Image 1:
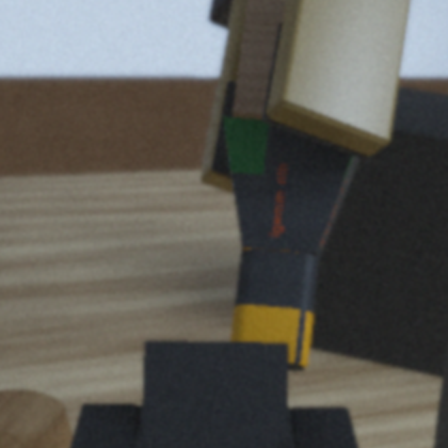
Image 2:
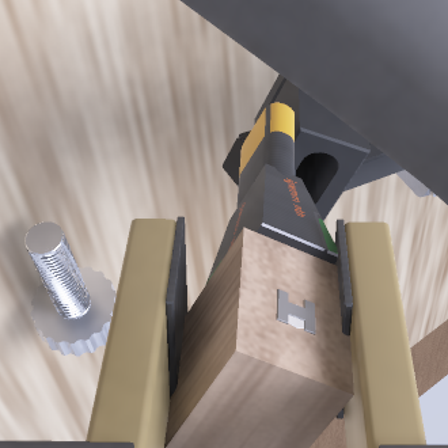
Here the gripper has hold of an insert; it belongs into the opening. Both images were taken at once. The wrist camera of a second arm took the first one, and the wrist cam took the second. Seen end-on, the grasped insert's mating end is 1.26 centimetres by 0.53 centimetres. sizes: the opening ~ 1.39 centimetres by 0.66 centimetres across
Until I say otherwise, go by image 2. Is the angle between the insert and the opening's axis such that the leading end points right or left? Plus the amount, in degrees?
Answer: 0.8 degrees right
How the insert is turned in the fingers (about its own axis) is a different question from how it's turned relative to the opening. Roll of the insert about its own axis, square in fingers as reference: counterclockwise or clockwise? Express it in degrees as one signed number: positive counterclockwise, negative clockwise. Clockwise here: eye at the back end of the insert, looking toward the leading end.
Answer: -26.5
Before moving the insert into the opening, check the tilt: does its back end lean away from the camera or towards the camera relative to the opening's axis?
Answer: towards
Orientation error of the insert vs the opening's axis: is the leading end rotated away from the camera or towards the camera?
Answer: away
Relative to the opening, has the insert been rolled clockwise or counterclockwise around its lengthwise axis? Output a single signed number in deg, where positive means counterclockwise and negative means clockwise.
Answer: -4.3
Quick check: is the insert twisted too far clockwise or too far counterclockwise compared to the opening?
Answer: clockwise
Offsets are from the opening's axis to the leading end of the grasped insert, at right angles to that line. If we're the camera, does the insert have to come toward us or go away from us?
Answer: away from us
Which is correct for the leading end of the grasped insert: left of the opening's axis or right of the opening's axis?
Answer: left
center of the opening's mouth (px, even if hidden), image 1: [216, 351]
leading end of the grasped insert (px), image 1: [267, 364]
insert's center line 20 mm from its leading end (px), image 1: [280, 246]
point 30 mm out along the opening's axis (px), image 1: [219, 157]
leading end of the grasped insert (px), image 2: [267, 131]
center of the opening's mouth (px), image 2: [310, 181]
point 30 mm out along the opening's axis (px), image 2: [315, 319]
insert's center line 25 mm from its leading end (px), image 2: [264, 229]
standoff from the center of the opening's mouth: 0.7 mm
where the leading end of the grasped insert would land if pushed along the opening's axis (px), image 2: [267, 128]
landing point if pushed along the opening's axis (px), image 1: [267, 369]
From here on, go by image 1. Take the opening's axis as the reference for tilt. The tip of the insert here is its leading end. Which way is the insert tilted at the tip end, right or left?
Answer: Left
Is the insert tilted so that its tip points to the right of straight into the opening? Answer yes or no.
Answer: no
